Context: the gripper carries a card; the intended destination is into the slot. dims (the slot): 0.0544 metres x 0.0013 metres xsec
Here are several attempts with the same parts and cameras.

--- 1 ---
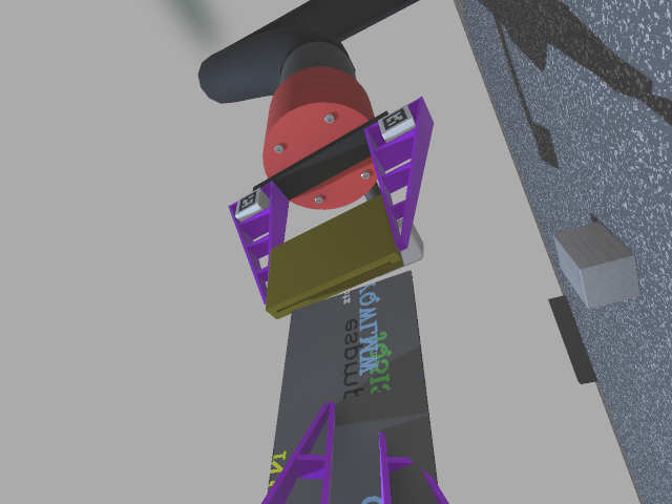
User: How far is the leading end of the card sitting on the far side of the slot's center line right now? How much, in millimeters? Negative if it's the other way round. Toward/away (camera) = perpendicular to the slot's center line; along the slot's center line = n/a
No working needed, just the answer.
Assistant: -4.1

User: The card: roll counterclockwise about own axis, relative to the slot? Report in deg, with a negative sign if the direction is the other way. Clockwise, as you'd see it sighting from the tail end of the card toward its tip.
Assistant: 2

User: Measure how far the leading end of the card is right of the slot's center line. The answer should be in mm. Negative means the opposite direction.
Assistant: 6.2

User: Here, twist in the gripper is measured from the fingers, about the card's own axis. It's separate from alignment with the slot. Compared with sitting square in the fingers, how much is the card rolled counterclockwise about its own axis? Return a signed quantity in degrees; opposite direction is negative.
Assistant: 30
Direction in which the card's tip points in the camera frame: [0.04, -0.74, 0.67]

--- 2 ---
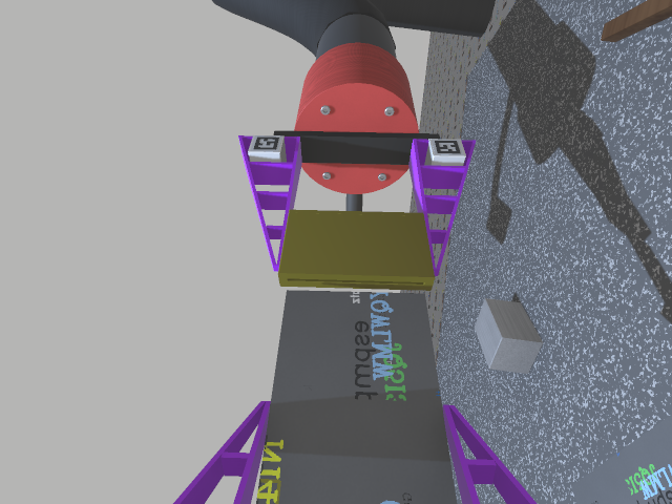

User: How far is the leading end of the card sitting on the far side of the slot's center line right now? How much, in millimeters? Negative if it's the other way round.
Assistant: 0.0

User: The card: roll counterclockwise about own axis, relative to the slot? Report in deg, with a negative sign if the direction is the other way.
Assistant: 0

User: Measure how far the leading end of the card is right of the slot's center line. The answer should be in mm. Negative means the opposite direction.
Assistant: -0.1

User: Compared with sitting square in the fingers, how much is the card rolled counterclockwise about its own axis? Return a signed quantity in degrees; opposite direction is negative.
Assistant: -2
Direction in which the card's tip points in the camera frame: [0.03, -0.74, 0.67]

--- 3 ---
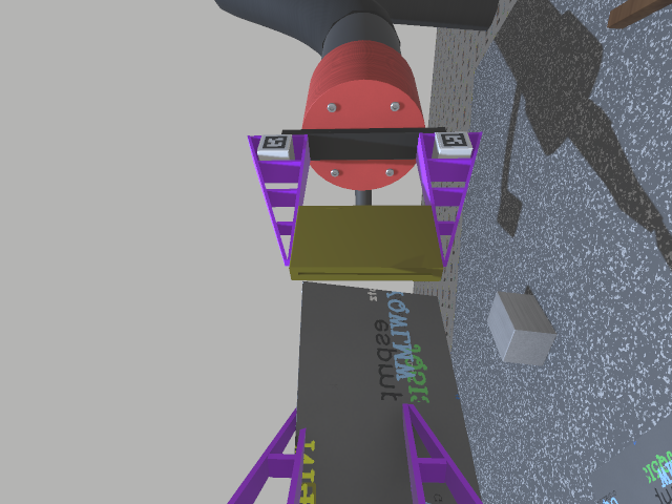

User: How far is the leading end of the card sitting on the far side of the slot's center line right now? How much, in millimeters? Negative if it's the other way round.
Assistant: -2.2

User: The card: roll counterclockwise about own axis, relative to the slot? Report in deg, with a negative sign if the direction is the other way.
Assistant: -15

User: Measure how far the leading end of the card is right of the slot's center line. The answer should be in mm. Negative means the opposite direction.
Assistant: 2.4

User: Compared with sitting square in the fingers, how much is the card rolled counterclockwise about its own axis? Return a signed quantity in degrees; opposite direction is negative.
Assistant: -15
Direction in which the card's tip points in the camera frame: [-0.02, -0.77, 0.64]

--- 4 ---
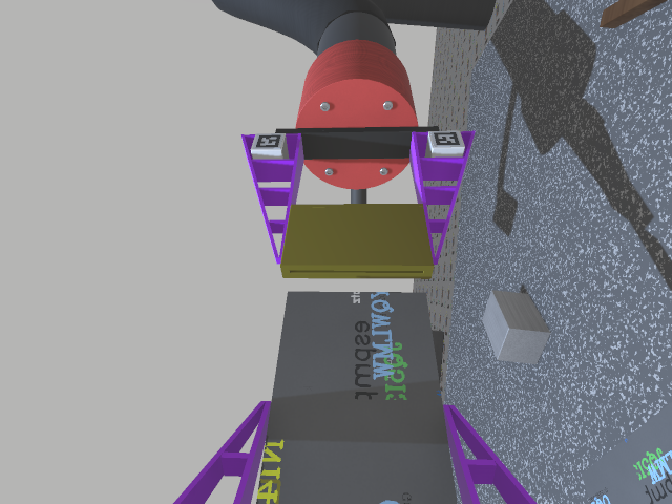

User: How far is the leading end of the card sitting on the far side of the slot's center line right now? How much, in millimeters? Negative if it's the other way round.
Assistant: 0.0

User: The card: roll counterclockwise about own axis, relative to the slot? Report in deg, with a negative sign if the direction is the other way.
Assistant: 0

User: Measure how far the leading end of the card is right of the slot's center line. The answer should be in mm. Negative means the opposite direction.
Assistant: 0.0

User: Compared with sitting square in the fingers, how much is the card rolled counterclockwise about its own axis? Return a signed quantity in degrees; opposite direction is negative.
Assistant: 0
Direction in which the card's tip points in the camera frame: [0.04, -0.74, 0.67]

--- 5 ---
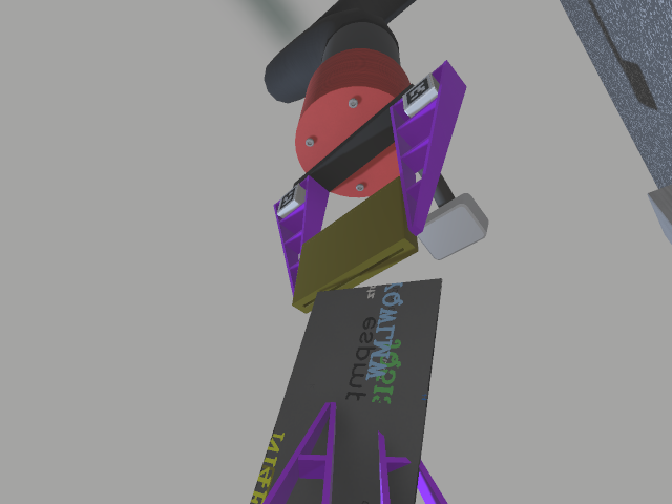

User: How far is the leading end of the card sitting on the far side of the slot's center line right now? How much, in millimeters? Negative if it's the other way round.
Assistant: -5.5

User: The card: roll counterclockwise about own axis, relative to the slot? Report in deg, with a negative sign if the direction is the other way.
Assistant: -12

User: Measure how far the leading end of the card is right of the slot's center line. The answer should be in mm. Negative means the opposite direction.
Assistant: 9.4

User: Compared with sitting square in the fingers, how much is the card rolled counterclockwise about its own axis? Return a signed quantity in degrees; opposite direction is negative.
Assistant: 32
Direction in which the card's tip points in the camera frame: [0.25, -0.81, 0.54]

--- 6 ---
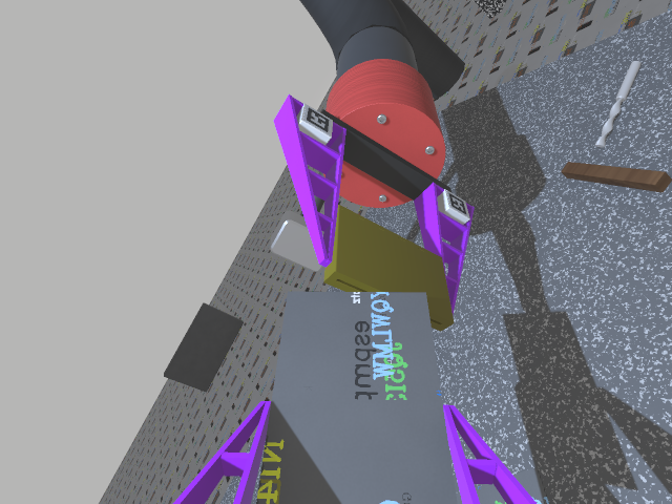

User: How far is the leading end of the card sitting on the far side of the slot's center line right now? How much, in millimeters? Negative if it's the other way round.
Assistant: -10.7

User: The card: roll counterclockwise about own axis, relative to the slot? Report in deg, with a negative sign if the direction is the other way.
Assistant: 35

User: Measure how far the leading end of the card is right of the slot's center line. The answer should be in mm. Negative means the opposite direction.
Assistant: -14.4

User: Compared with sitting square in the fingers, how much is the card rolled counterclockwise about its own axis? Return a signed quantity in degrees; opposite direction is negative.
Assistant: 0
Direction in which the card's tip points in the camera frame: [0.04, -0.74, 0.67]

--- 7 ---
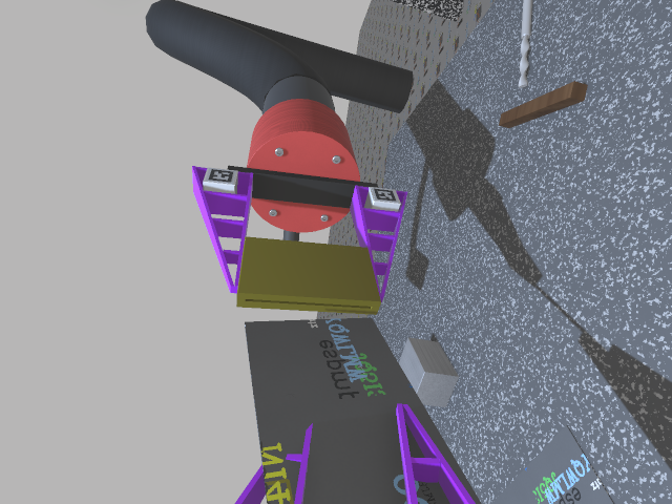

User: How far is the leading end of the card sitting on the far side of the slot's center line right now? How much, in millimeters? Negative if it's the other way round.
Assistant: 0.0

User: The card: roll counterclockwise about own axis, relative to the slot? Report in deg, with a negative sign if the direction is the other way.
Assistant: -1

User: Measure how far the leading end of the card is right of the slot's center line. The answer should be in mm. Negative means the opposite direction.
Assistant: 0.0

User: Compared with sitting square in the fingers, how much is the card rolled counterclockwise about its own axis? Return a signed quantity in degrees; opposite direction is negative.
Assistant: -11
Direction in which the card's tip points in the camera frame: [-0.28, -0.46, 0.85]

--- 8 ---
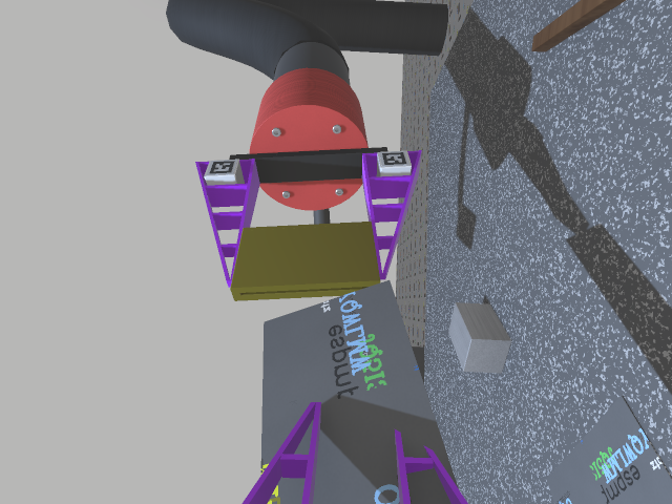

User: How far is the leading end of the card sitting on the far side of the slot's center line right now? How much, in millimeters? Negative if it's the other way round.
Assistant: -1.7

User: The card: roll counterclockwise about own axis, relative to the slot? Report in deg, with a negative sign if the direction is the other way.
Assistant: 17

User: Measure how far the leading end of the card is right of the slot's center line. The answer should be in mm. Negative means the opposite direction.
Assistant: 8.0

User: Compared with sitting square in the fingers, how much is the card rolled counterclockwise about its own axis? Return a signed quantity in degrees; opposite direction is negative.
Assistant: 17
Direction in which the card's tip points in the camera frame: [-0.13, -0.64, 0.76]
